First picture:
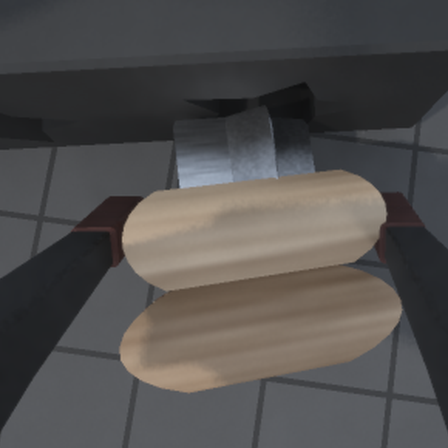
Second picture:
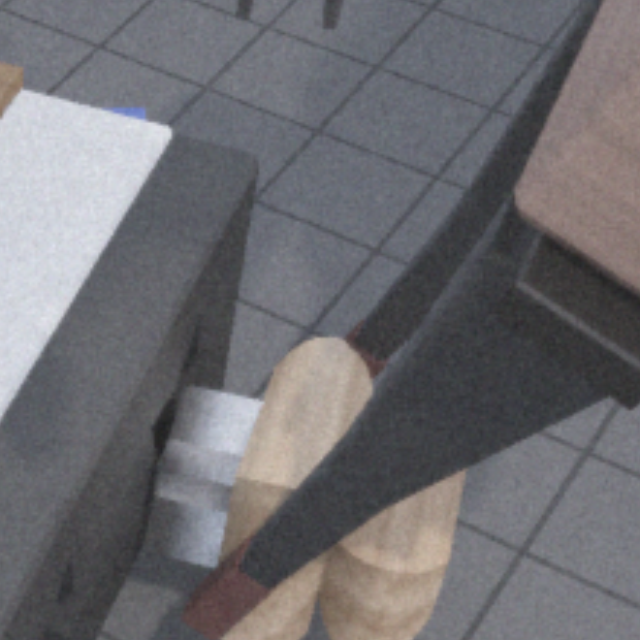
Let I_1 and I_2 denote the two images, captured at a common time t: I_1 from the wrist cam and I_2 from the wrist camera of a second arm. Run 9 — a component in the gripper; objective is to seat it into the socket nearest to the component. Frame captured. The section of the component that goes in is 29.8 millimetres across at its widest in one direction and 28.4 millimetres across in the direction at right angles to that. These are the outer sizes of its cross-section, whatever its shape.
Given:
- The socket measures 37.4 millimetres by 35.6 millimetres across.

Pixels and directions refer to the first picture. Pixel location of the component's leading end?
(234, 125)
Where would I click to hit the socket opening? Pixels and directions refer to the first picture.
(273, 110)
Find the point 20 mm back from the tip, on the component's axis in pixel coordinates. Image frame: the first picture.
(247, 220)
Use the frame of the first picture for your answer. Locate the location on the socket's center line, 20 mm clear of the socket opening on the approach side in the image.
(278, 210)
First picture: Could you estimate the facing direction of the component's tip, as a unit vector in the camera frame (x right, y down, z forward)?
[-0.14, -0.98, 0.14]
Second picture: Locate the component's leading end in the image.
(166, 467)
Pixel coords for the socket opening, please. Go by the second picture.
(177, 413)
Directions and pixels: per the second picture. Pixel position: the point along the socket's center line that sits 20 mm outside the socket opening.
(285, 446)
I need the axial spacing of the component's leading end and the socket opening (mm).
1.4
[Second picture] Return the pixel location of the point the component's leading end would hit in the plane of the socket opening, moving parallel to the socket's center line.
(158, 465)
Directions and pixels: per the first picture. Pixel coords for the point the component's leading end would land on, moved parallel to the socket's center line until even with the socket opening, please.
(234, 119)
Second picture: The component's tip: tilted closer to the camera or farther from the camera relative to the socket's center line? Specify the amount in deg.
3 deg closer
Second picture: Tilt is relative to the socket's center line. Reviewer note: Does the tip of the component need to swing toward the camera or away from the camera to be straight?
The tip needs to swing 3° away from the camera.
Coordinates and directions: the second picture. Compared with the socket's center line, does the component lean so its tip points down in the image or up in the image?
down
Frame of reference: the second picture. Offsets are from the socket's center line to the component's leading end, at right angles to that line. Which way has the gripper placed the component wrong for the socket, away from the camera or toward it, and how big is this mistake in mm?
Toward the camera, 1.7 mm.
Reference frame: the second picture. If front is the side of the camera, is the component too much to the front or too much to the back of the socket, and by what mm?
Too much to the front, 1.7 mm.
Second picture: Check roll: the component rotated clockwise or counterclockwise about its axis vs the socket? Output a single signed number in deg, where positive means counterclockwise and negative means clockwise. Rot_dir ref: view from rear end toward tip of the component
-11
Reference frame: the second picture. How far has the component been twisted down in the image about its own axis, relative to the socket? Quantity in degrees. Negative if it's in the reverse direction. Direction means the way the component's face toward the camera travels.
-11
